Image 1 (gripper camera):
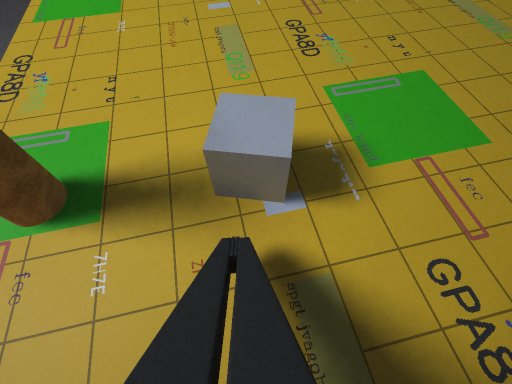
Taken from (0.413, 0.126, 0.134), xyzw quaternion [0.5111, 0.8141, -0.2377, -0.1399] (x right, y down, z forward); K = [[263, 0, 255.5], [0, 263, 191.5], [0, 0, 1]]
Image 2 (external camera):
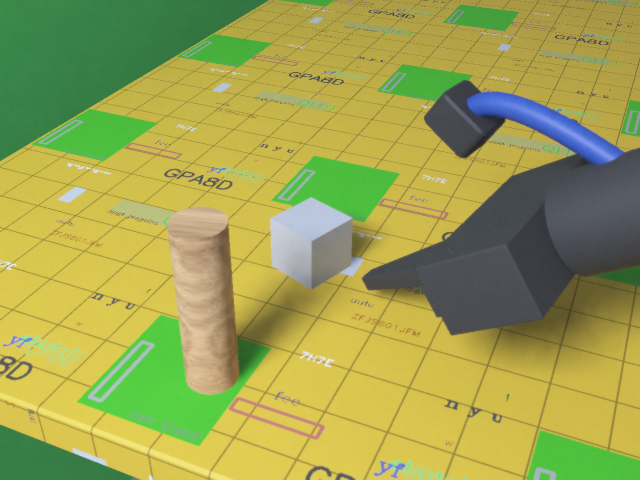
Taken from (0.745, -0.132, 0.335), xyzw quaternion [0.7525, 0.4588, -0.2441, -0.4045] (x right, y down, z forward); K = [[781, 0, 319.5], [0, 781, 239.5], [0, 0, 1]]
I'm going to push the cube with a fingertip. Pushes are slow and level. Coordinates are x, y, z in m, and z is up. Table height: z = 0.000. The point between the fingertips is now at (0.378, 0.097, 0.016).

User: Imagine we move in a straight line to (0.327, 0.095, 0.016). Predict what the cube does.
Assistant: It slides, and turns counterclockwise by about 25° (seen from above).

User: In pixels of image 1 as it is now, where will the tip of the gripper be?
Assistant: (276, 166)

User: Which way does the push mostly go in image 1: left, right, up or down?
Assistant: up

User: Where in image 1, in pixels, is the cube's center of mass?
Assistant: (253, 149)

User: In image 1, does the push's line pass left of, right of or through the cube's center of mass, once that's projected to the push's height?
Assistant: Right of it
